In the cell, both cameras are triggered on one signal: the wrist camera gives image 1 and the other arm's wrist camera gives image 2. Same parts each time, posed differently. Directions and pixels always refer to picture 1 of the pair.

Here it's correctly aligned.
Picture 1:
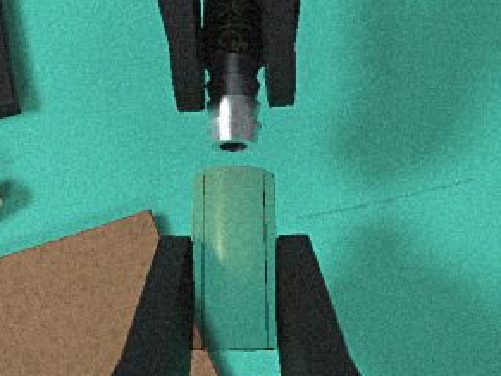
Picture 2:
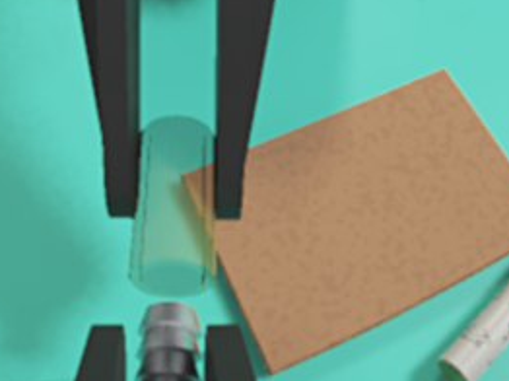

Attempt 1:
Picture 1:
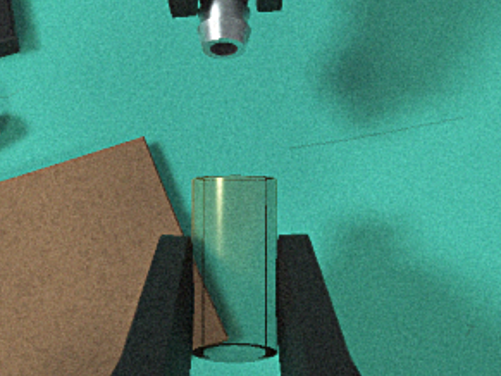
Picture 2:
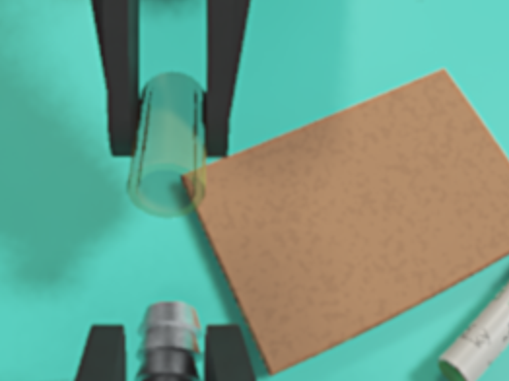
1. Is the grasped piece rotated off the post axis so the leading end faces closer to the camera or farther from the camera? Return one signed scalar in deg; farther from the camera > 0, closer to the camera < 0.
-12
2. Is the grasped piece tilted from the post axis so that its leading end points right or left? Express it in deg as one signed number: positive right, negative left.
0
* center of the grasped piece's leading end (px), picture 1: x=234, y=178
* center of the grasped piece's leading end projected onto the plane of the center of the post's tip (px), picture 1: x=233, y=52
